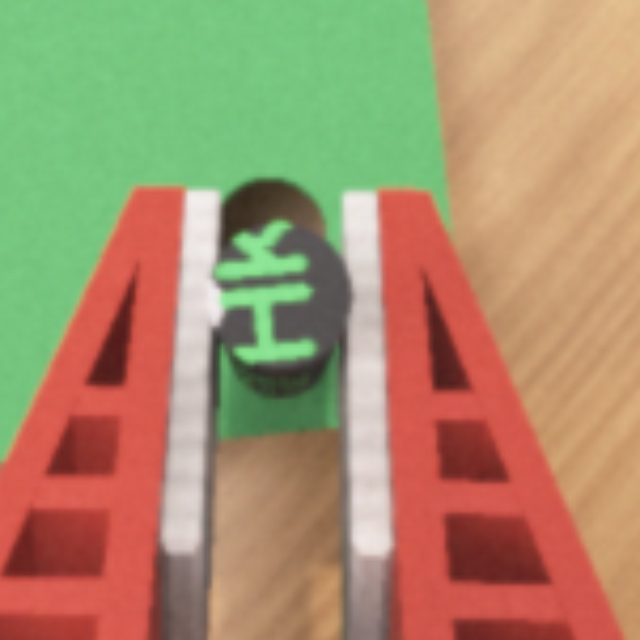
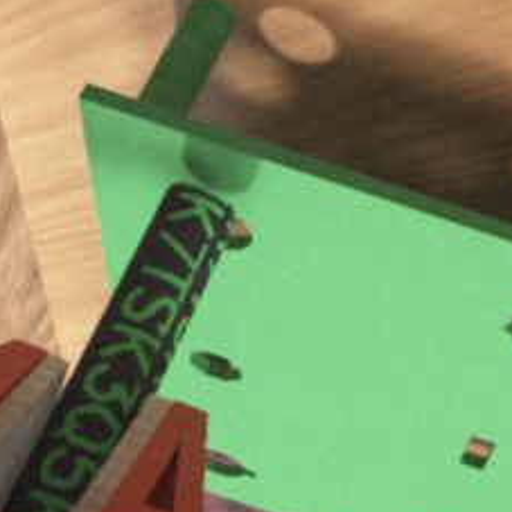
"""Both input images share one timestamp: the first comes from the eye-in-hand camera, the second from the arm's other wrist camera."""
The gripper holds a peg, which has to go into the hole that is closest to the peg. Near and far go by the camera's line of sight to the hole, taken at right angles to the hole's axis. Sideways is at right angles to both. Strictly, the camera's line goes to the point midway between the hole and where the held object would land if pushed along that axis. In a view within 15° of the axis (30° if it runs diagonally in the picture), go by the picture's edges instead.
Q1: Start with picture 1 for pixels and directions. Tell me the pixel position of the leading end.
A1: x=279, y=348
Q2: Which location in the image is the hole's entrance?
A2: x=269, y=234
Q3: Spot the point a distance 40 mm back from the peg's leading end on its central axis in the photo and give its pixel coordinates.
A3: x=280, y=307
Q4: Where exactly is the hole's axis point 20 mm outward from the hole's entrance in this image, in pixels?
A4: x=267, y=202
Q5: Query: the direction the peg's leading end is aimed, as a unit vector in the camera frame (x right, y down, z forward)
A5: [-0.01, 0.12, 0.99]
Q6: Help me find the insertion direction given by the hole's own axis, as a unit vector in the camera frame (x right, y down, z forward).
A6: [-0.01, 0.12, 0.99]
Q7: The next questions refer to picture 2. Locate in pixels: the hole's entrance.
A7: x=213, y=226
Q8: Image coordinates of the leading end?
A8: x=201, y=206
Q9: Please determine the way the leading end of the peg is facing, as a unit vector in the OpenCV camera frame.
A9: [0.27, -0.80, 0.53]
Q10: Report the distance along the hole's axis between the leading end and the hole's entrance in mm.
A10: 3.3 mm
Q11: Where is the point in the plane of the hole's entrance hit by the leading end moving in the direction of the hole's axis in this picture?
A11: x=214, y=179
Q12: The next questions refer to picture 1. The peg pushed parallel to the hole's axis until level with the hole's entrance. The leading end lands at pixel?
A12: x=279, y=350
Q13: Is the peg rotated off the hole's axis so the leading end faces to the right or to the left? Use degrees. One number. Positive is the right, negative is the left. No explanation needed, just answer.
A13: 0
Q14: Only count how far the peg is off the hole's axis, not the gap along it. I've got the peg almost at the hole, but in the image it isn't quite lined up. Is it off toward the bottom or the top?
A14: bottom
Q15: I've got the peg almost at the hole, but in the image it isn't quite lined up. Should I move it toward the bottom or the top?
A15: top
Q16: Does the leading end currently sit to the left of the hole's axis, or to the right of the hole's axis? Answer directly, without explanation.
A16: right
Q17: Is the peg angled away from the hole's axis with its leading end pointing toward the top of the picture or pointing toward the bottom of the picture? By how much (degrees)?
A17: 0°
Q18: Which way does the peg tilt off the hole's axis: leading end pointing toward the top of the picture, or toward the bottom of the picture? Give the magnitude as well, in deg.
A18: 0°
